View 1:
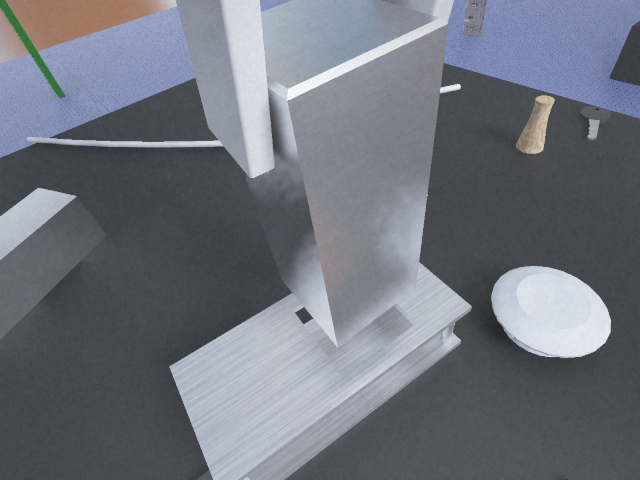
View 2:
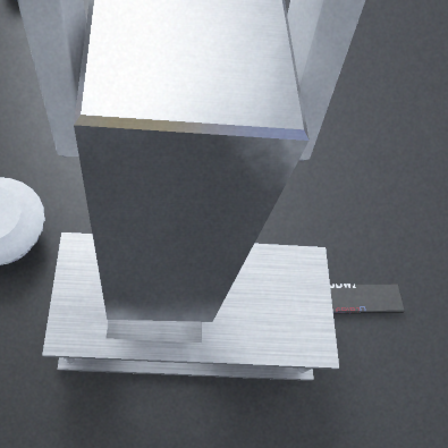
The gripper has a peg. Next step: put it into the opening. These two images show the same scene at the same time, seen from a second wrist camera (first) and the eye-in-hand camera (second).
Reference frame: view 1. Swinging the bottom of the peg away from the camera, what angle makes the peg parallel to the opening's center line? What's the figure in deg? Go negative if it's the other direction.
-3

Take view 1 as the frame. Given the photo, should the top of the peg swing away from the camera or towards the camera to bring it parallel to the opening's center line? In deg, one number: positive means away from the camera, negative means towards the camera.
3

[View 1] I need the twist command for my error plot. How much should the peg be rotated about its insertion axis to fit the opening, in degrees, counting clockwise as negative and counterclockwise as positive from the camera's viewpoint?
-2°
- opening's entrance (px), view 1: (352, 316)
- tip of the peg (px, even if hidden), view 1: (346, 285)
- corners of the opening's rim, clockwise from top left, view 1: (292, 309), (360, 267), (416, 323), (342, 376)
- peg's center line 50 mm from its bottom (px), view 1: (335, 198)
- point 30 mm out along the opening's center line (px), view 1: (348, 276)
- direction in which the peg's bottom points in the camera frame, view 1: [0.12, 0.65, 0.75]
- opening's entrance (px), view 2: (156, 295)
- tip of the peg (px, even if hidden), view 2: (160, 274)
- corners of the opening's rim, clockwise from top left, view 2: (114, 251), (202, 256), (201, 342), (105, 338)
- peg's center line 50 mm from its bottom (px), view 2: (170, 202)
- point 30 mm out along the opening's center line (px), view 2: (157, 269)
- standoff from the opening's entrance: 25.0 mm
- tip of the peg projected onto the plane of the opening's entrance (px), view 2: (159, 295)
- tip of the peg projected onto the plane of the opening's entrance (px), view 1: (350, 317)
